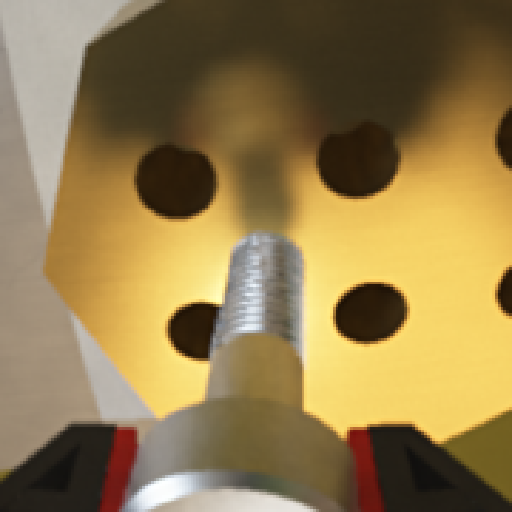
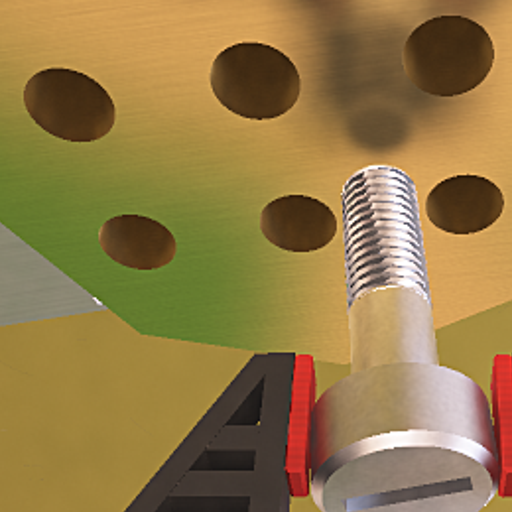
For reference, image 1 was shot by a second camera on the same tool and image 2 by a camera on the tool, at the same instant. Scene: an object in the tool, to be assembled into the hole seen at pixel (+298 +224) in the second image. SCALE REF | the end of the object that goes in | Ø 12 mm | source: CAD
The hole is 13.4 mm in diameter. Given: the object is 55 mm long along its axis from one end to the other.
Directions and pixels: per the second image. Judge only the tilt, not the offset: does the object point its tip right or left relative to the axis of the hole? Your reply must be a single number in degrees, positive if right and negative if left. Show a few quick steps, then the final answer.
Tip at (378, 192)
50 mm back along its center line: (403, 457)
If it were straight, that would be at (379, 463)
The difference has a component of 23.2 px right
At about 8.1 px/mm, that's 23.2 / 8.1 = 2.9 mm
Its rear end leans asin(2.9 / 50) = 3° that way, so its tip points left
=> -3
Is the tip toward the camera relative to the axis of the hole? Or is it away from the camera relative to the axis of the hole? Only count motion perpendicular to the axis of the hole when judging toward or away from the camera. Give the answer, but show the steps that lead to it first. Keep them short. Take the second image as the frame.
The second image: tip at (378, 192), hole at (298, 224)
The first image: tip at (267, 262), hole at (358, 161)
Let g be the gap along the axis, d the offset away from the second image's camera, and s the offset to the right in the second image
s ≈ 12.9 mm
In the second image it looks -6.0 mm out along the axis: 0.68 g + 0.73 d - 0.04 s = -6.0
In the first image it looks 10.4 mm out along the axis: 0.4 g - 0.83 d - 0.39 s = 10.4
Solving: g = 7.8 mm, d = -14.8 mm
=> Toward
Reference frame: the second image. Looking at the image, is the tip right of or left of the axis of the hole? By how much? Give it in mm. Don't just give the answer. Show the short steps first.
Tip at (378, 192), hole at (298, 224)
Gap along the axis ≈ 7.8 mm
Pushed straight in, it lands at (378, 160)
Its miss has a component of 77.6 px right
Scale that way ≈ 6.0 px/mm
Offset = 77.6 / 6.0 = 12.9 mm
=> 12.9 mm right
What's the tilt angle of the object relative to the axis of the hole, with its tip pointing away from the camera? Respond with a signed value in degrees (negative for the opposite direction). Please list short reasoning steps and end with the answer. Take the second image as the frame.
Tip at (378, 192)
50 mm back along its center line: (403, 457)
If it were straight, that would be at (379, 463)
The difference has a component of 5.6 px toward the camera
At about 4.45 px/mm, that's 5.6 / 4.45 = 1.3 mm
Its rear end leans asin(1.3 / 50) = 1° that way, so its tip points away from the camera
=> 1
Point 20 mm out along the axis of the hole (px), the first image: (377, 217)
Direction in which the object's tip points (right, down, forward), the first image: [0.08, -0.27, 0.96]
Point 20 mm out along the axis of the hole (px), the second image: (292, 310)
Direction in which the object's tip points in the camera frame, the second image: [-0.08, -0.77, 0.63]
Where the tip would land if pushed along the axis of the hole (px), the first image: (266, 239)
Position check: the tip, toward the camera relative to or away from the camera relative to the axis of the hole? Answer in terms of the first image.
Away
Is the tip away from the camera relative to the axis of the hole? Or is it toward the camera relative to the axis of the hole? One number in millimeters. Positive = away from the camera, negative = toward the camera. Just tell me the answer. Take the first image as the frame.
11.0
